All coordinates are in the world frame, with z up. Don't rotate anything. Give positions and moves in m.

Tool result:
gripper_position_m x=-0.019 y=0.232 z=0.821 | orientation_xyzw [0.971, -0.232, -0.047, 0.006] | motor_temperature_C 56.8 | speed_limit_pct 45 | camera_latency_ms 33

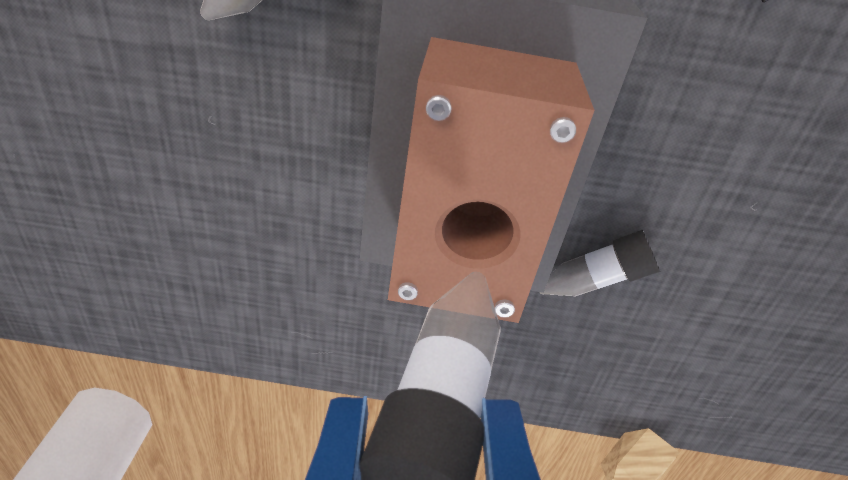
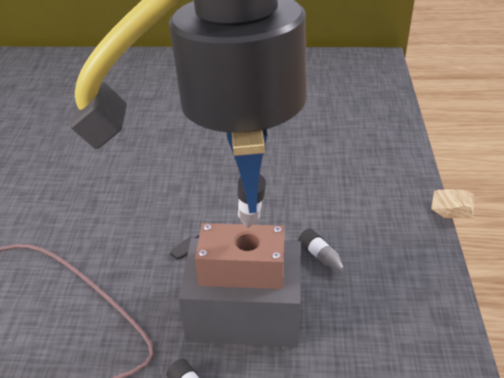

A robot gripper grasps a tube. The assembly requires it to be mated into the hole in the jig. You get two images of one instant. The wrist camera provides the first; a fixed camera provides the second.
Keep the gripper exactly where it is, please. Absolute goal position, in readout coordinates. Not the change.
x=-0.019 y=0.232 z=0.821
